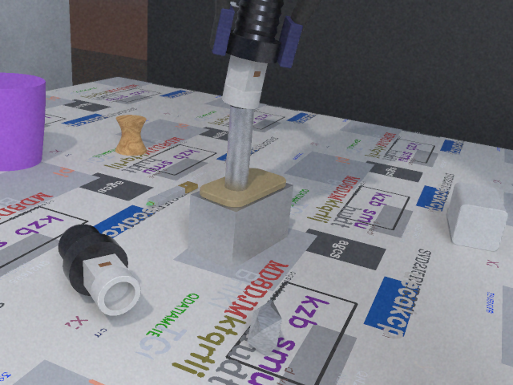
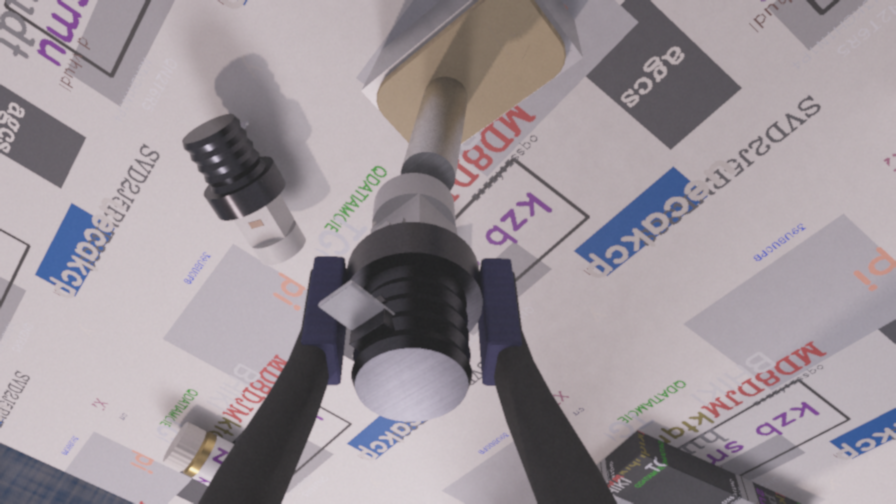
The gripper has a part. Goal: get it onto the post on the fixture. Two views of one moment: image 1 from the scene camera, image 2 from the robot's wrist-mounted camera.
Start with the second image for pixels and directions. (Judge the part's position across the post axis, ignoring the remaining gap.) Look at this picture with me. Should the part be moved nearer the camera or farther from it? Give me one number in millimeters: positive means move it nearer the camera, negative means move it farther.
+8 mm
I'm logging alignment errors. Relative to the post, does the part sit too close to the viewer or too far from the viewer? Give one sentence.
It sits too far from the viewer.
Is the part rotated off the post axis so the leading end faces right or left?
left
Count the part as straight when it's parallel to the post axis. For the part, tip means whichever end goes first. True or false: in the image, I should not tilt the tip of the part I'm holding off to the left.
True
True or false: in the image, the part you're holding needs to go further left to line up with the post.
False
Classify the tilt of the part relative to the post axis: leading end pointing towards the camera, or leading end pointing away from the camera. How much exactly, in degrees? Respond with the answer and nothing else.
1° towards
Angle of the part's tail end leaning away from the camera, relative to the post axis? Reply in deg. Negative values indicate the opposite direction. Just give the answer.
1
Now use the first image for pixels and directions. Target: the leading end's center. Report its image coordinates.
[240, 103]
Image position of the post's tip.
[242, 106]
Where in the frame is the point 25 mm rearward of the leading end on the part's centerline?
[249, 60]
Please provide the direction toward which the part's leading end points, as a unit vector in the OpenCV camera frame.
[-0.22, 0.90, 0.39]
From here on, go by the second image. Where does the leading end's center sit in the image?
[414, 206]
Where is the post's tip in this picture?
[427, 176]
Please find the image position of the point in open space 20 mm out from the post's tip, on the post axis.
[418, 218]
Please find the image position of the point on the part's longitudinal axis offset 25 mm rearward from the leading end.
[413, 267]
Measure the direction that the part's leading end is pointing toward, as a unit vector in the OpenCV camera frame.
[-0.03, -0.63, 0.78]
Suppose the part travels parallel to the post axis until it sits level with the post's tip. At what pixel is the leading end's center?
[415, 199]
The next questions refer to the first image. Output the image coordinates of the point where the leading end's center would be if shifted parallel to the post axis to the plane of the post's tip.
[239, 108]
